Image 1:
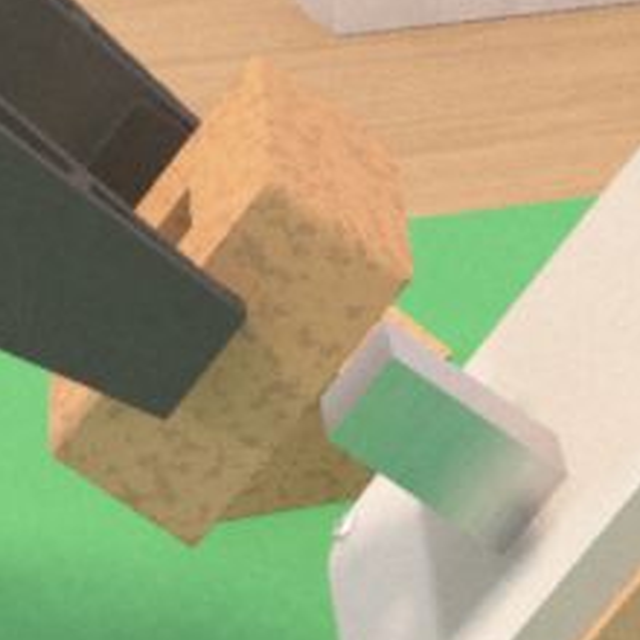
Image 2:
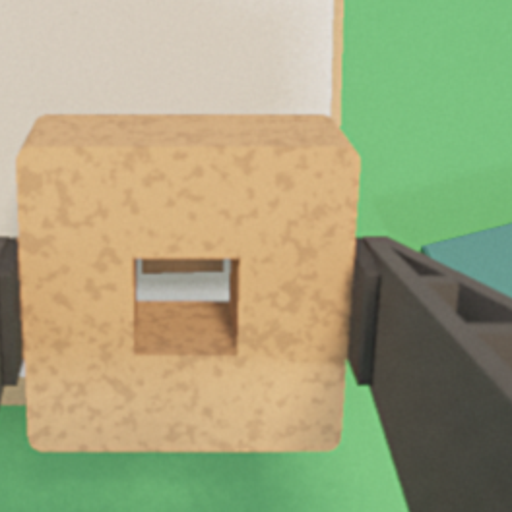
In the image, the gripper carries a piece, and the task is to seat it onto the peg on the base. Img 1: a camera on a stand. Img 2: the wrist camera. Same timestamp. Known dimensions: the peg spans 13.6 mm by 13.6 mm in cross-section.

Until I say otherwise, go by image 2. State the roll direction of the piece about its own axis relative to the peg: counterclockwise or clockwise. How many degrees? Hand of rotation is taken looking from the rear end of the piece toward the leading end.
2° clockwise
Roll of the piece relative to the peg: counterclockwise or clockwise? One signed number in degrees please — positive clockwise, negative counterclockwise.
2
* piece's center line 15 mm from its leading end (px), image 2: (185, 290)
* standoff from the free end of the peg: 8.9 mm
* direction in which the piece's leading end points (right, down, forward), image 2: [0.00, -0.36, 0.93]
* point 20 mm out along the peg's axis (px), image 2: (184, 275)
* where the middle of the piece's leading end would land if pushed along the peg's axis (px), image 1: (351, 383)
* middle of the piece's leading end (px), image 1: (294, 344)
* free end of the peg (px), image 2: (181, 234)
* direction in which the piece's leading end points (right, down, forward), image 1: [0.81, 0.52, 0.27]
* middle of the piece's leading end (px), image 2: (183, 257)
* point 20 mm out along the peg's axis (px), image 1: (228, 291)
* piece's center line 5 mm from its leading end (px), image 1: (262, 323)
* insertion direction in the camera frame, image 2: [0.00, -0.36, 0.93]
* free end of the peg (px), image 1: (356, 377)
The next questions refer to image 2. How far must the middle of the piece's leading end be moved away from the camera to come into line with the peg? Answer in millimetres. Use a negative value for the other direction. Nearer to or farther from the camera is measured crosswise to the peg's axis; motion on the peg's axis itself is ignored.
-0.9
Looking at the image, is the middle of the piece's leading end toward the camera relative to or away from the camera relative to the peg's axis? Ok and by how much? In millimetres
0.9 mm away
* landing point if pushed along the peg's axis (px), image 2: (182, 239)
